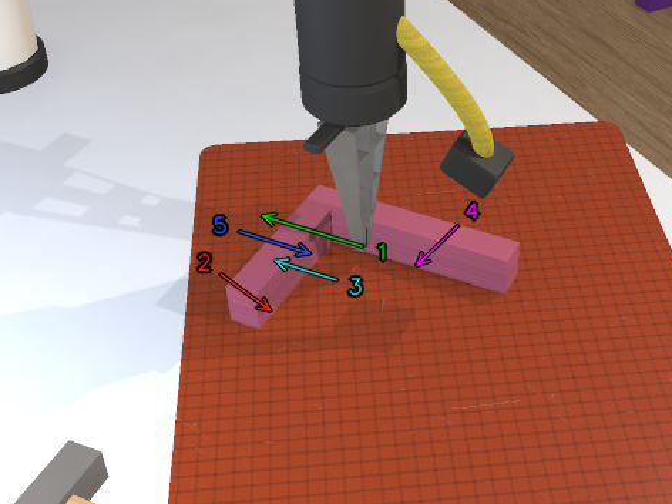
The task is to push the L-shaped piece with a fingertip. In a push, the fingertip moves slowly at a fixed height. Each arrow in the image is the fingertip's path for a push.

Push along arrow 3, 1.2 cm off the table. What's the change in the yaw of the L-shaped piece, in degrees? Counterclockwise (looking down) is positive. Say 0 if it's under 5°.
-8

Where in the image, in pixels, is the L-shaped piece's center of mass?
[360, 247]

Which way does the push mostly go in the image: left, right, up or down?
left

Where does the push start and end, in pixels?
From [336, 280] to [276, 261]
